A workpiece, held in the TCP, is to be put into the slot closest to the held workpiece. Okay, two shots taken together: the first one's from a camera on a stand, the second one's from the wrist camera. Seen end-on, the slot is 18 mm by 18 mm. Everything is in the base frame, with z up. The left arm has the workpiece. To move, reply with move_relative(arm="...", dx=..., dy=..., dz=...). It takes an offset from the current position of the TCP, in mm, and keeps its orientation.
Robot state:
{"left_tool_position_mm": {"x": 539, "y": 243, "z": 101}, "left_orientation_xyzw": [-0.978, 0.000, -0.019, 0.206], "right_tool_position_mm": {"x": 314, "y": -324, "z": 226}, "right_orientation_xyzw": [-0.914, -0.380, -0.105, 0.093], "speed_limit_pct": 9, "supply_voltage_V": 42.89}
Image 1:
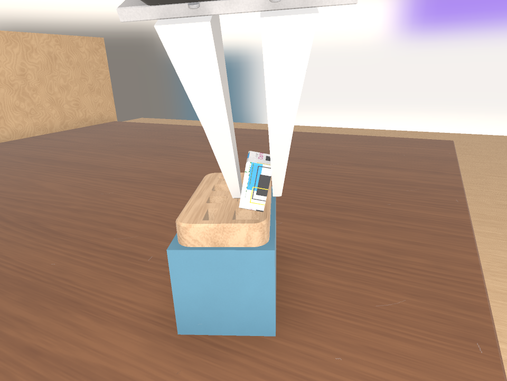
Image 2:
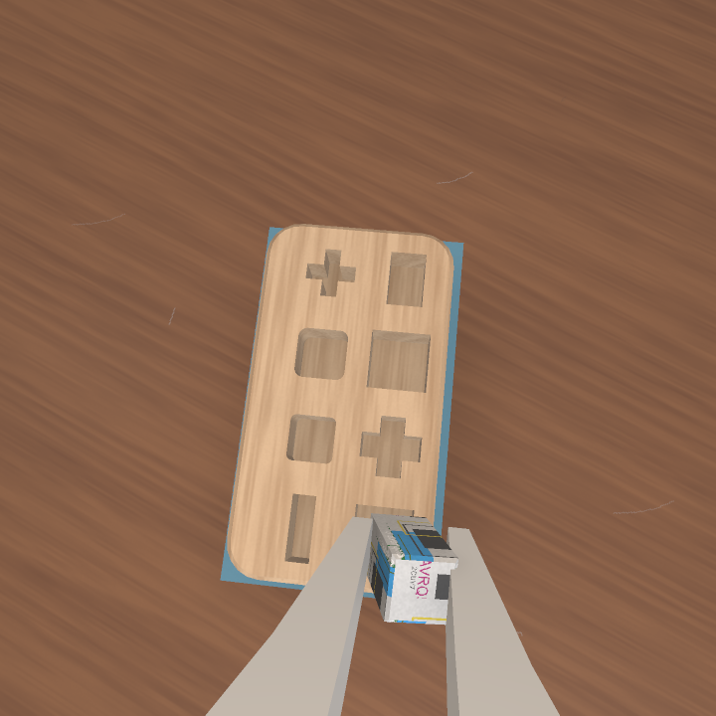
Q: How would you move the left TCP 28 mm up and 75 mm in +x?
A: move_relative(arm="left", dx=75, dy=0, dz=28)
